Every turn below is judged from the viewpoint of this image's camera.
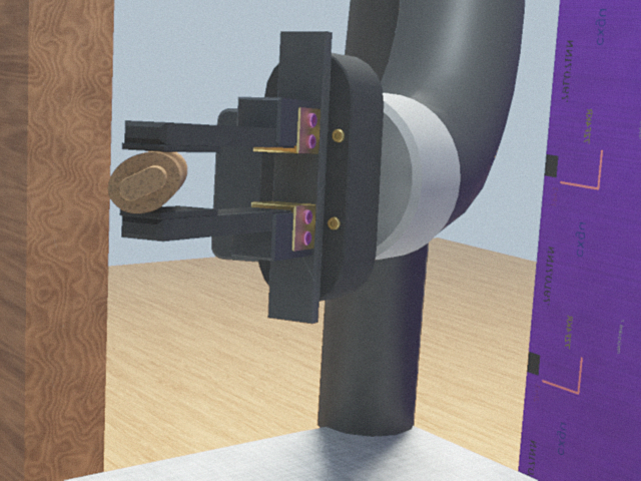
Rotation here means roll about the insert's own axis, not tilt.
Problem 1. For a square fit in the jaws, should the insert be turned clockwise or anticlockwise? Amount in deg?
Clockwise, 28°
